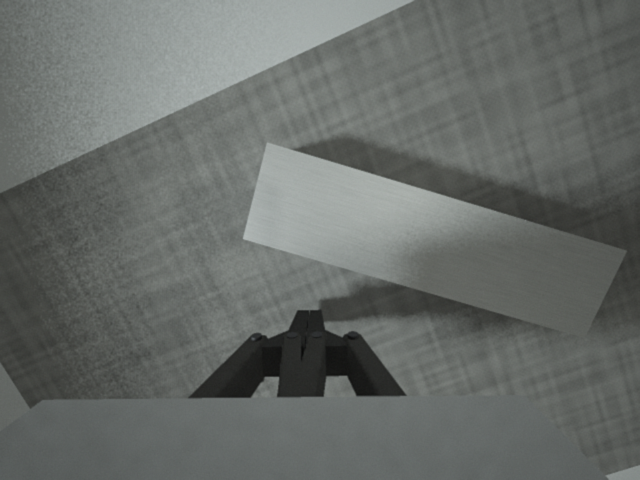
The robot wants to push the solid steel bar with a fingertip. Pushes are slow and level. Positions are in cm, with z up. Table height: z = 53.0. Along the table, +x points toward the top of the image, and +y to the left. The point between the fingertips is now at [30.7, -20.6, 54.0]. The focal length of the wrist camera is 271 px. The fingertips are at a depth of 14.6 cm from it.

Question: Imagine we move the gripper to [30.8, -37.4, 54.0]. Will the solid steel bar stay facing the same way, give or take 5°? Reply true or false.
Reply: true

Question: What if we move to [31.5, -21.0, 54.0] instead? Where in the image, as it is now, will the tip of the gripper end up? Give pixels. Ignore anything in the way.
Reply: [316, 307]

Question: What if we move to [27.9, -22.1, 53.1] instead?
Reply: [336, 358]

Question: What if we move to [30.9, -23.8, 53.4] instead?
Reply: [367, 314]

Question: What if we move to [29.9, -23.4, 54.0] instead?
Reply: [362, 335]

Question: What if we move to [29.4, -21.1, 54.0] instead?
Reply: [318, 343]
